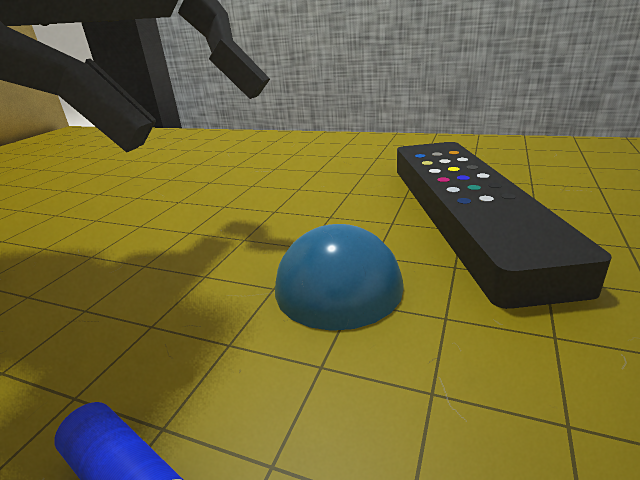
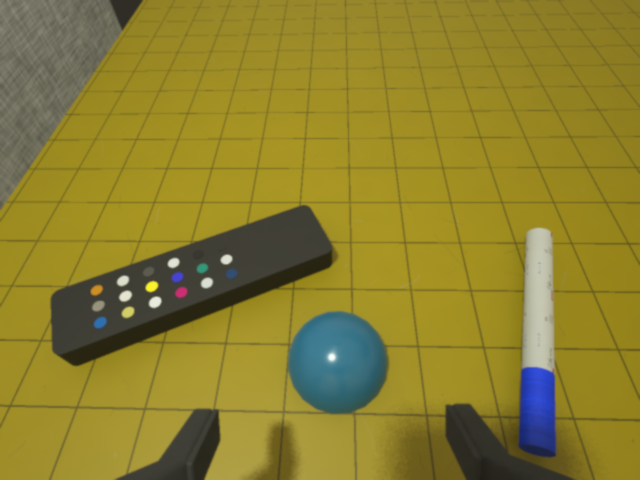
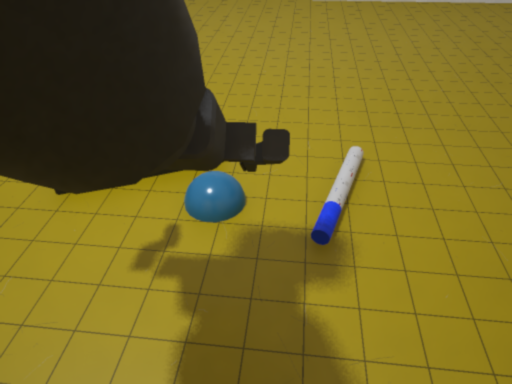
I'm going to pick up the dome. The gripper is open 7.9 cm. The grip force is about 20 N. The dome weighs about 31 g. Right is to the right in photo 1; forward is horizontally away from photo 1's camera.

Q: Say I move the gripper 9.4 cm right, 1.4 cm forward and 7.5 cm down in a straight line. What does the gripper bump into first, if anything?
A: The dome
